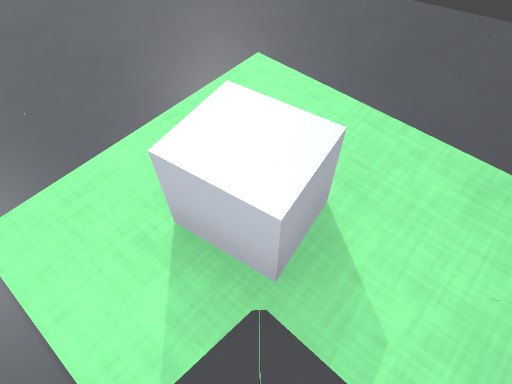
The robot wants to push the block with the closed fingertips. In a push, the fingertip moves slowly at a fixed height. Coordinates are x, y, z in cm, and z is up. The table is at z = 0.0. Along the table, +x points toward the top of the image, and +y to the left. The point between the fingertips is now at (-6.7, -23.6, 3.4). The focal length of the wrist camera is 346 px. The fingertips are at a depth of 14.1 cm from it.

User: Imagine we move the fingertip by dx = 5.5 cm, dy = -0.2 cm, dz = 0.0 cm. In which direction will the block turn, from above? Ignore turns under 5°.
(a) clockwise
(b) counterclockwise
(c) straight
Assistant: b

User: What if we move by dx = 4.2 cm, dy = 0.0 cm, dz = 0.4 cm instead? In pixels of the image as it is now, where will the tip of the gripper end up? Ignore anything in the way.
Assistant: (258, 231)

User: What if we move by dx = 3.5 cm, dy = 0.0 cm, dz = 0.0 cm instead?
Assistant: (259, 247)
